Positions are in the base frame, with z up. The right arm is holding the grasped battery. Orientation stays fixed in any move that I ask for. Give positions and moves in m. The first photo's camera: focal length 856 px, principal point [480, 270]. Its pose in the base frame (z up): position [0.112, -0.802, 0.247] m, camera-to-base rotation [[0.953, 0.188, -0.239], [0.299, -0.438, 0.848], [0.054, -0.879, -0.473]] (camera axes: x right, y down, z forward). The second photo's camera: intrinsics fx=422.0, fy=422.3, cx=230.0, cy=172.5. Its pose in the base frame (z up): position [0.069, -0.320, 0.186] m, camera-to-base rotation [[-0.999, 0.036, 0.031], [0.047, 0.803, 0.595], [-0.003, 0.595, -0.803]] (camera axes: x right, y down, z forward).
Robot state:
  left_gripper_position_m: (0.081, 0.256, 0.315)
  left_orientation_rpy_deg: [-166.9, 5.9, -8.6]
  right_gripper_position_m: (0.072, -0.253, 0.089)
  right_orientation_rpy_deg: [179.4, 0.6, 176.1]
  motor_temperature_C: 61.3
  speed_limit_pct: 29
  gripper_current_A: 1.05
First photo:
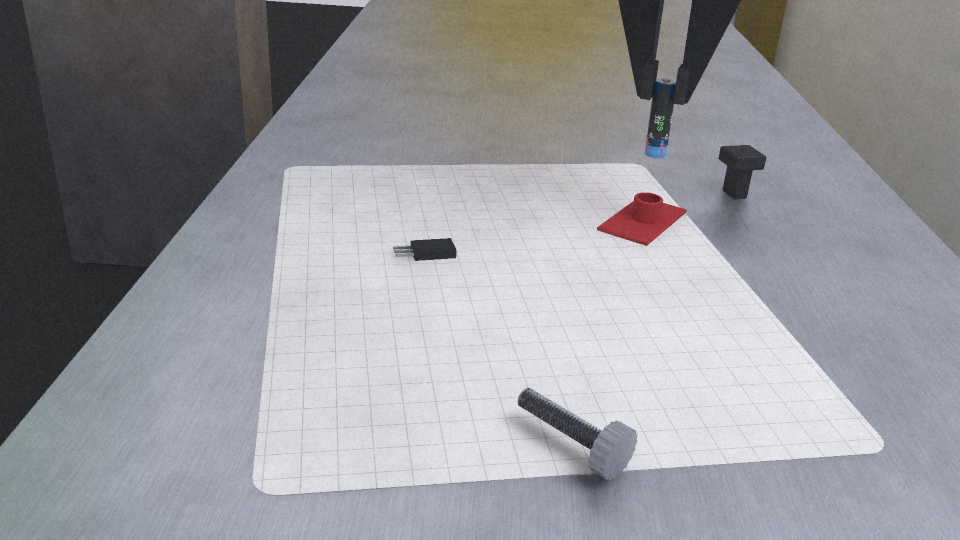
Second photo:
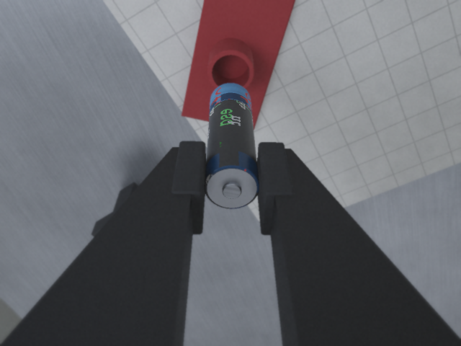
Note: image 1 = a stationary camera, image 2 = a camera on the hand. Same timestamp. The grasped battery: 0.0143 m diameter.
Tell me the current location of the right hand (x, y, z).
(0.072, -0.253, 0.089)
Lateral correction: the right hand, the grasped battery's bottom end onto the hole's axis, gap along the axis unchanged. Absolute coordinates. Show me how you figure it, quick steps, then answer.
Now at (0.072, -0.253, 0.089)
Move by (0.000, 0.003, 0.000)
x: 0.072 + 0.000 = 0.072
y: -0.253 + 0.003 = -0.250
z: 0.089 + 0.000 = 0.089
=> (0.072, -0.250, 0.089)
